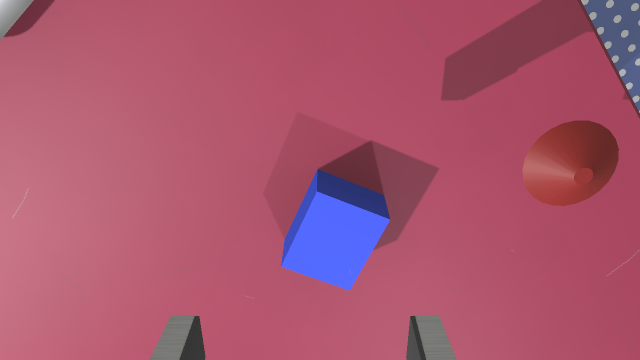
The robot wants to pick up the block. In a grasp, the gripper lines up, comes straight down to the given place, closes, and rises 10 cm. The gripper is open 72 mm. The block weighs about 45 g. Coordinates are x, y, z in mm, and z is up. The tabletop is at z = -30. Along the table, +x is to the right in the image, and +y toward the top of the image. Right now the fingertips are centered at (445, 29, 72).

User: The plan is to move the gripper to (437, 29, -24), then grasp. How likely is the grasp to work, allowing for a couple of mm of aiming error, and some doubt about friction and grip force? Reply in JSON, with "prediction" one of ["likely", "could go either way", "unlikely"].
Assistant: {"prediction": "unlikely"}

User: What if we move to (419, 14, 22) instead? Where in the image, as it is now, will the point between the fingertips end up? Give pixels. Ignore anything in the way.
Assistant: (253, 280)

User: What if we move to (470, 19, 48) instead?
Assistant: (368, 311)

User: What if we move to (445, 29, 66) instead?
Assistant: (305, 324)
